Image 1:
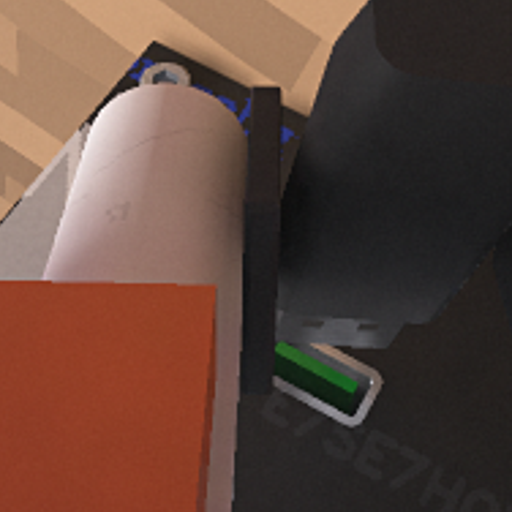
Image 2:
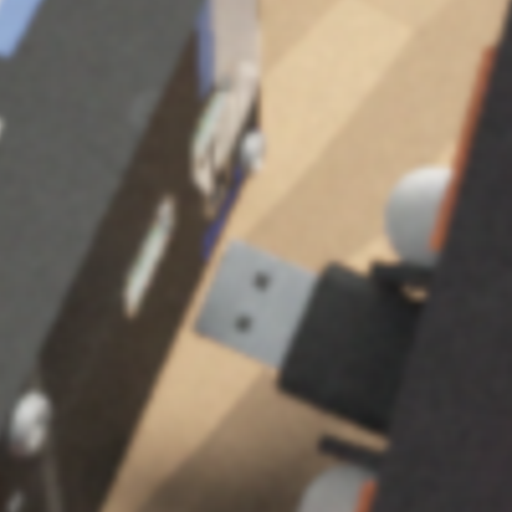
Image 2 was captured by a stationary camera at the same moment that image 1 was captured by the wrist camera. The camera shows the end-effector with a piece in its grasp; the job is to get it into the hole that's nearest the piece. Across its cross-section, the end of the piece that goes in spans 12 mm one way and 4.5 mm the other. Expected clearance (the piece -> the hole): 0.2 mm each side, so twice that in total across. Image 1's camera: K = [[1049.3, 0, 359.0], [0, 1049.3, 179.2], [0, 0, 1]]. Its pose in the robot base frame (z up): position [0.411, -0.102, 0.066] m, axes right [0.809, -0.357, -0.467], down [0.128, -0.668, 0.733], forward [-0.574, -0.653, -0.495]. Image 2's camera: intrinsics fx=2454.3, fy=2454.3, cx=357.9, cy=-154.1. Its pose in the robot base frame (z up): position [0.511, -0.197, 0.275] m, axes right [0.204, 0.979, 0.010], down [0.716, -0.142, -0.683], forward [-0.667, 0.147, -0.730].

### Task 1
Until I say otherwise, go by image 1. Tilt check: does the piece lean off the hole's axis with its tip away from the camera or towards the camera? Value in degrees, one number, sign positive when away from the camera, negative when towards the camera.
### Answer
1
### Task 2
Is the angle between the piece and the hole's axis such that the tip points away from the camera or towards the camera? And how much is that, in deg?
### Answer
Away, 1°
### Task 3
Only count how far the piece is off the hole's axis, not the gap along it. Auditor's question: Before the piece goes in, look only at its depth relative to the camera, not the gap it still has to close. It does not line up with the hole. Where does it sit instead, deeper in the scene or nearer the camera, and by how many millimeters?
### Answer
Deeper in the scene, 2.0 mm
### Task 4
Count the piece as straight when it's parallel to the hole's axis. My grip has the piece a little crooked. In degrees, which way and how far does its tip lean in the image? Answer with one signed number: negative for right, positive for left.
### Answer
8°
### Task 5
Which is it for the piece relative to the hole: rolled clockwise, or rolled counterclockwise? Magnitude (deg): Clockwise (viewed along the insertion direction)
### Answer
Counterclockwise, 29°
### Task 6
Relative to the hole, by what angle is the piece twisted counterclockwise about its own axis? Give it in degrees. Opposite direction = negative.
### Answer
29
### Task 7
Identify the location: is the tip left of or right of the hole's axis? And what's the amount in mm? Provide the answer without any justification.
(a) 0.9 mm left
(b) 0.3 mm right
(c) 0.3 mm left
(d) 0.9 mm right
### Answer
d
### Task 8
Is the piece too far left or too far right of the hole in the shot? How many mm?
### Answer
Right, 0.9 mm
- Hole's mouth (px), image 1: (312, 370)
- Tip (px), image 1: (329, 324)
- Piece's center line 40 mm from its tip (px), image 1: (445, 111)
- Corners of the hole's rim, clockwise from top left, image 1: (272, 325), (374, 379), (353, 418), (249, 362)
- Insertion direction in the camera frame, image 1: [-0.09, 0.52, 0.85]
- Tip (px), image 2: (213, 285)
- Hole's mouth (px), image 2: (149, 255)
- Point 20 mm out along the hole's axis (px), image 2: (308, 301)
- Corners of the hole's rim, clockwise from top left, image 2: (167, 203), (169, 226), (131, 309), (129, 286)
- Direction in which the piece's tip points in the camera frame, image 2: [-0.90, -0.34, 0.27]
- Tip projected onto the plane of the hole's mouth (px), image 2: (149, 267)
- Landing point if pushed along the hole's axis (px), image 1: (323, 355)
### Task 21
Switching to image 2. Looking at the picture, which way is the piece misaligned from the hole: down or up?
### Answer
Down
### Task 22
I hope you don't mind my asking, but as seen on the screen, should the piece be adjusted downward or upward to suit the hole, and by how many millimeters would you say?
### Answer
Upward, 1.3 mm
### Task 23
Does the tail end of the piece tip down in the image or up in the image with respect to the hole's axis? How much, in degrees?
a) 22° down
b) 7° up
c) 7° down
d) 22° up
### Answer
c
